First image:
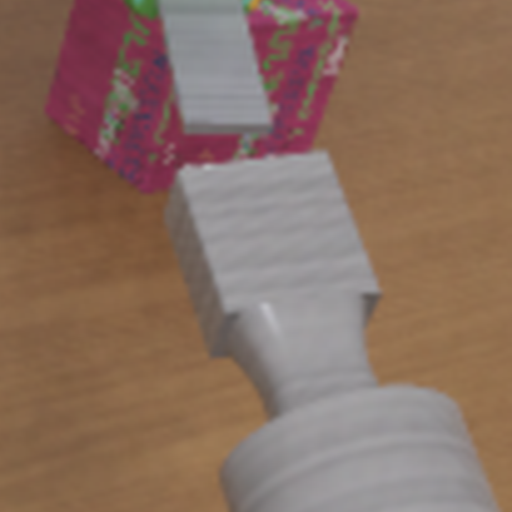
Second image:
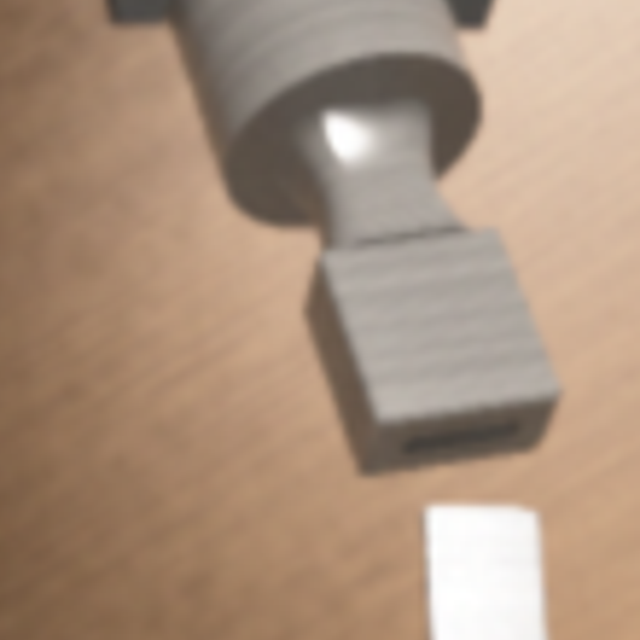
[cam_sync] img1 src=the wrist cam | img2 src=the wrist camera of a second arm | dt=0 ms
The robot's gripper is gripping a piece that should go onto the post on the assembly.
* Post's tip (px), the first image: (227, 129)
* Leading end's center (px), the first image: (243, 182)
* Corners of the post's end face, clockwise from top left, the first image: (184, 122), (273, 124), (270, 135), (182, 134)
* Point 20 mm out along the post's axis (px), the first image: (263, 287)
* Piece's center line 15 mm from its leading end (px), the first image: (297, 332)
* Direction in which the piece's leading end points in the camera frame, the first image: [-0.19, -0.86, 0.48]
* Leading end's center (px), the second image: (460, 438)
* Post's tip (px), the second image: (479, 513)
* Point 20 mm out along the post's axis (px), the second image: (464, 234)
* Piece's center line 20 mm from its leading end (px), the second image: (376, 209)
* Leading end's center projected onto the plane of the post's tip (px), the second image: (465, 519)
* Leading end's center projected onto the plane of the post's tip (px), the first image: (233, 139)
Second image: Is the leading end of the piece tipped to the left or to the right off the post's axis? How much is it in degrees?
14° right
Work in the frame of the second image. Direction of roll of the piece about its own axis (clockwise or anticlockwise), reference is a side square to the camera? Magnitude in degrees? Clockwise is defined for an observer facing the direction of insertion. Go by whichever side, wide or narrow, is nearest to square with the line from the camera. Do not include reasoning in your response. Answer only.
24° anticlockwise
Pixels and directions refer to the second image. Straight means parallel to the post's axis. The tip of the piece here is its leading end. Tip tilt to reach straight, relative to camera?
10° away from the camera.
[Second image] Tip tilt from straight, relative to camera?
10° toward the camera.
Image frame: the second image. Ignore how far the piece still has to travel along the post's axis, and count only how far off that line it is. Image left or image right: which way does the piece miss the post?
Image left
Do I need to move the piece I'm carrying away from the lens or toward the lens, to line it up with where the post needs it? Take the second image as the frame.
I need to move it toward the lens.
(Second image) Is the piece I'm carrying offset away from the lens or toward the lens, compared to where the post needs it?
It's offset away from the lens.
